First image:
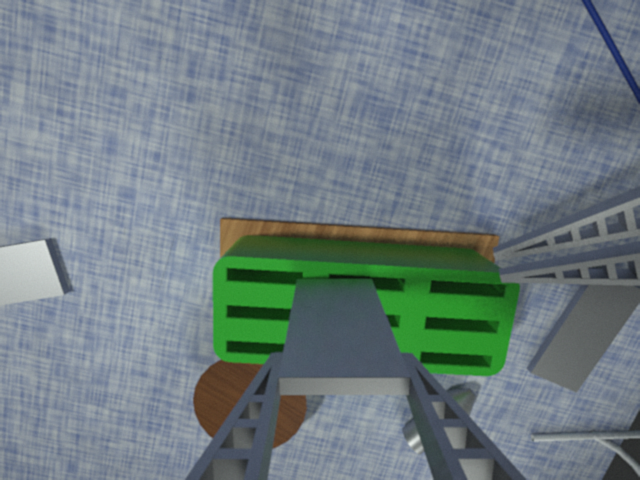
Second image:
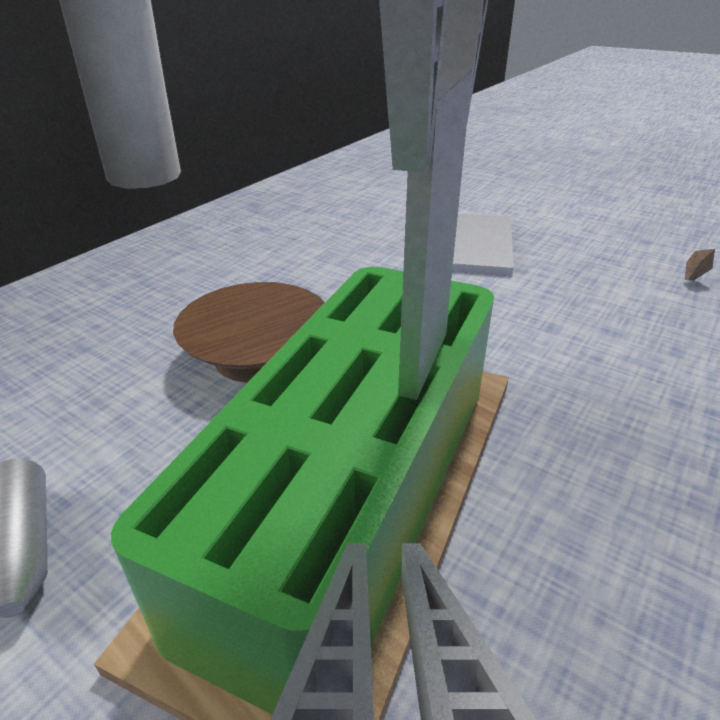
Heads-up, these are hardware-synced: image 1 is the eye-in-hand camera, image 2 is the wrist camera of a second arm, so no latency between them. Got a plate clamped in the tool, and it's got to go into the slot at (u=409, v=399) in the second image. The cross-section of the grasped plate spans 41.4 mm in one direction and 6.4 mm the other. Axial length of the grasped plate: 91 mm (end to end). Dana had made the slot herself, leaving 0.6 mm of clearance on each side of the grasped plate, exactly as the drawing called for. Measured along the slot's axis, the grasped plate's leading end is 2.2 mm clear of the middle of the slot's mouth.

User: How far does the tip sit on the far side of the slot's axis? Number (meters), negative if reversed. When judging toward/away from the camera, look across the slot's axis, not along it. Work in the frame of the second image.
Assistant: 0.0179
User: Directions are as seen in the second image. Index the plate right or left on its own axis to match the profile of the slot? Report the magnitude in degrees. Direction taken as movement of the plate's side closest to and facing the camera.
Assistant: left, 4°
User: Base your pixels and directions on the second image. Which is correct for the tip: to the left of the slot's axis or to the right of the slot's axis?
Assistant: right
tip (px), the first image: (334, 284)
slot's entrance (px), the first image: (366, 282)
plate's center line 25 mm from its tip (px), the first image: (336, 302)
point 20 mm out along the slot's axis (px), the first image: (371, 296)
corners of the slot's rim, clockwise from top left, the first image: (329, 274), (405, 278), (403, 291), (328, 286)
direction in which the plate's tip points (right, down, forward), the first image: [0.00, -0.23, 0.97]
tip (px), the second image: (423, 363)
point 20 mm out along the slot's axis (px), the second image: (411, 350)
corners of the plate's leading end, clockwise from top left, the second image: (429, 331), (446, 334), (416, 400), (397, 395)
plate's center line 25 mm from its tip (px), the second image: (428, 302)
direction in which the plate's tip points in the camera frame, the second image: [0.02, 0.80, 0.59]
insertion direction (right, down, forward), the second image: [0.02, 0.80, 0.59]
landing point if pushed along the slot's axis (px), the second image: (423, 368)
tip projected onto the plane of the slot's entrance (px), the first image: (334, 282)
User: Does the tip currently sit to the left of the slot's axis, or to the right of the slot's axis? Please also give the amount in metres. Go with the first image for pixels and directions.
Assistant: left, 0.0179 m
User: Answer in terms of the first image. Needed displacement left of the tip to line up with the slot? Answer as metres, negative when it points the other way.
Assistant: -0.0179
